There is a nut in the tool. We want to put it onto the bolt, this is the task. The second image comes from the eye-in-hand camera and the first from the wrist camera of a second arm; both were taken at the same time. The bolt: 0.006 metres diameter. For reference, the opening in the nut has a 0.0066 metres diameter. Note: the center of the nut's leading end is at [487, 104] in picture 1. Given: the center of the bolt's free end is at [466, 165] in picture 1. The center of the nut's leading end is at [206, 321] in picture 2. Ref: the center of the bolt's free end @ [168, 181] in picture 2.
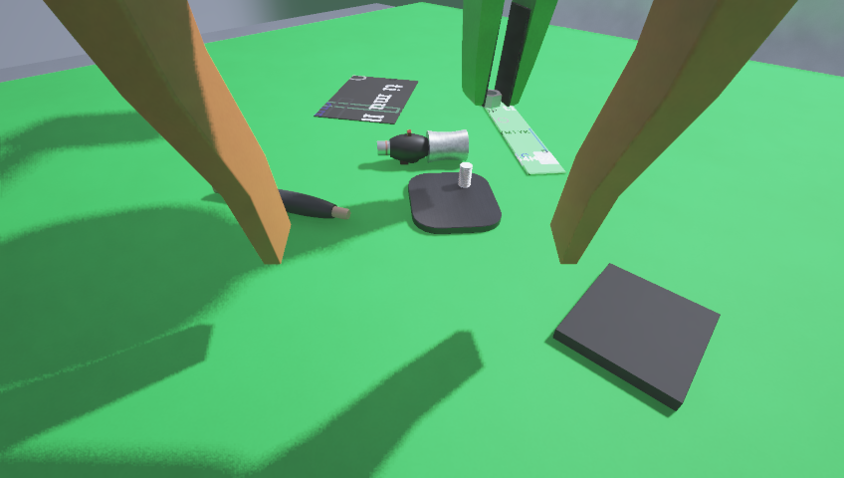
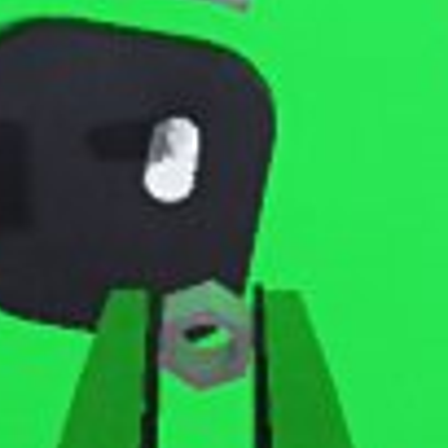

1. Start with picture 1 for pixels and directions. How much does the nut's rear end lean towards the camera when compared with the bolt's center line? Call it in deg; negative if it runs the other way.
-2.2
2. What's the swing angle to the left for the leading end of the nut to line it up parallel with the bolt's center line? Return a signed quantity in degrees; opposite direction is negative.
-1.7
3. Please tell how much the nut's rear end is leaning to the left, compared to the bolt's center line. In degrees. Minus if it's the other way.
-1.7
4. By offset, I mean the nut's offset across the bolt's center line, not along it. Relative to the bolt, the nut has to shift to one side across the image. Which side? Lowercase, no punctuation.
left
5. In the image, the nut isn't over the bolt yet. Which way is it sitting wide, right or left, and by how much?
Right, 6 mm
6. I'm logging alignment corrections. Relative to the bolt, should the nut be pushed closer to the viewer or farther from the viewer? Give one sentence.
It should be pushed closer to the viewer.
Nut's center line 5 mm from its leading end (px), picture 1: [489, 92]
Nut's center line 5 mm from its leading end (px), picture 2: [205, 350]
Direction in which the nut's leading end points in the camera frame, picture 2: [0.07, -0.40, 0.92]
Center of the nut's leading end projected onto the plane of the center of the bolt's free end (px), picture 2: [223, 181]
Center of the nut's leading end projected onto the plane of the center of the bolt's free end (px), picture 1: [479, 163]
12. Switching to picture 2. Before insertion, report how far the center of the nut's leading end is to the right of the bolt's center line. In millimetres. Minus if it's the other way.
7
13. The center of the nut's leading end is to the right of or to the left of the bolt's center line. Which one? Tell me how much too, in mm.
Right, 7 mm
